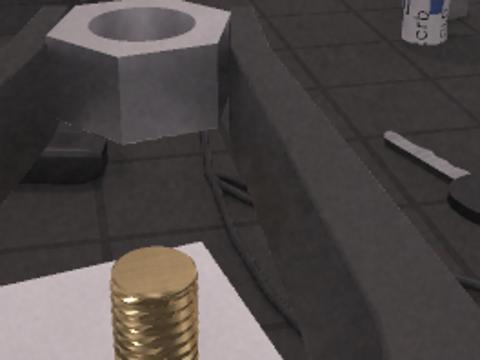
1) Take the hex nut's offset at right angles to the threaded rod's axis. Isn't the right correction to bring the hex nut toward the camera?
No
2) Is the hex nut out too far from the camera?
No
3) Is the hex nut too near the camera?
Yes
